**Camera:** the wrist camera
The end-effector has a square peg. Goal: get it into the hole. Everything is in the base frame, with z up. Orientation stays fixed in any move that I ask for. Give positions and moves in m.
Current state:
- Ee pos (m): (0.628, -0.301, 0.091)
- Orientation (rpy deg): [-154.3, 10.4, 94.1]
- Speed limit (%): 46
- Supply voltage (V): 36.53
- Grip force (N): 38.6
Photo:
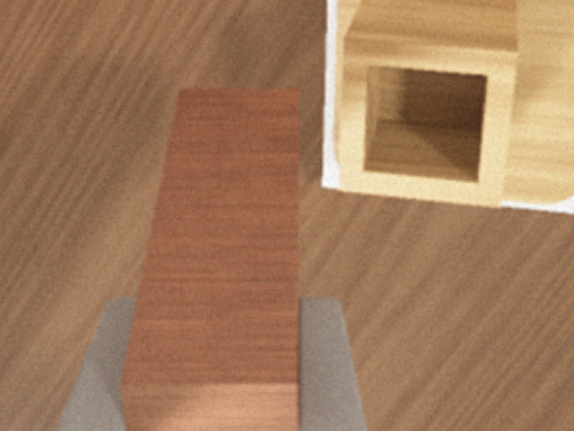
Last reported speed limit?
46%
